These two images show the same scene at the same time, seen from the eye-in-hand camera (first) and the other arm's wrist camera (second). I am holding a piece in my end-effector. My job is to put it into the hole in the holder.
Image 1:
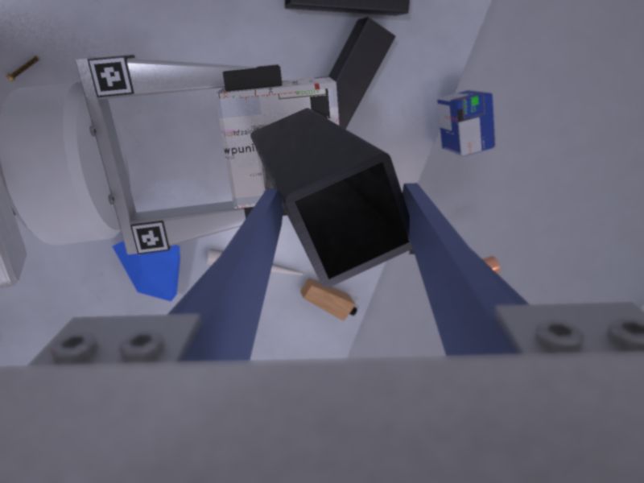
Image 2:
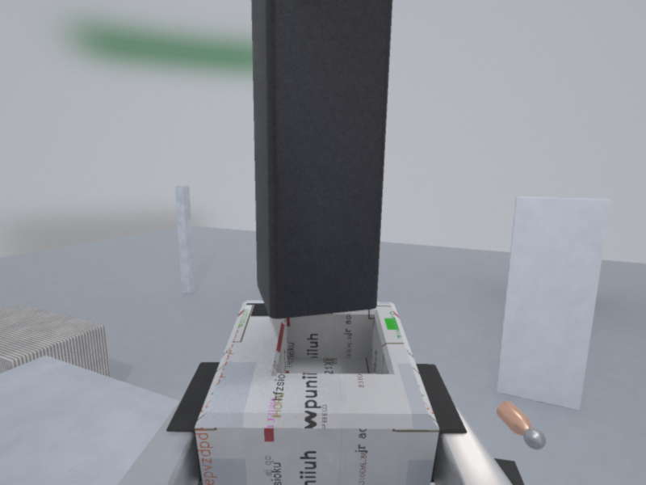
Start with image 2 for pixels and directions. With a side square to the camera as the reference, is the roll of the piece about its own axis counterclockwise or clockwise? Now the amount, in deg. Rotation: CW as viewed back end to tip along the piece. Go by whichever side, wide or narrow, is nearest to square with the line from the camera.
15° counterclockwise
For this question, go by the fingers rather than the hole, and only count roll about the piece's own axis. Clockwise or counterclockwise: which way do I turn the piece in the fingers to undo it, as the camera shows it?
clockwise
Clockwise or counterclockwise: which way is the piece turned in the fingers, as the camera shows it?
counterclockwise
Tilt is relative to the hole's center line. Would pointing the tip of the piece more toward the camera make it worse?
Yes
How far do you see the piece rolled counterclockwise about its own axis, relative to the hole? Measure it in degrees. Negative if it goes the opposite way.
16
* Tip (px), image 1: (292, 150)
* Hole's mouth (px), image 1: (291, 156)
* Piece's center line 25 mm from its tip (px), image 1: (302, 162)
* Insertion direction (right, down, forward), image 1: [-0.08, -0.38, 0.92]
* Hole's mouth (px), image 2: (331, 337)
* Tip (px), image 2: (312, 294)
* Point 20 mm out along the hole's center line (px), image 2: (333, 279)
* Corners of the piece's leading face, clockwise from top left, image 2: (256, 282), (342, 276), (379, 308), (270, 319)
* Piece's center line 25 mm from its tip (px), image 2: (313, 211)
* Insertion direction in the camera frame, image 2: [-0.01, 0.93, 0.35]
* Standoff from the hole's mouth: 14.6 mm
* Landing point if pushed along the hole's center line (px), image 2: (312, 335)
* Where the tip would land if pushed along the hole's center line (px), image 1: (291, 144)
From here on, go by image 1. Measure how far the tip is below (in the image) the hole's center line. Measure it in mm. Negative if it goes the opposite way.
-6.1
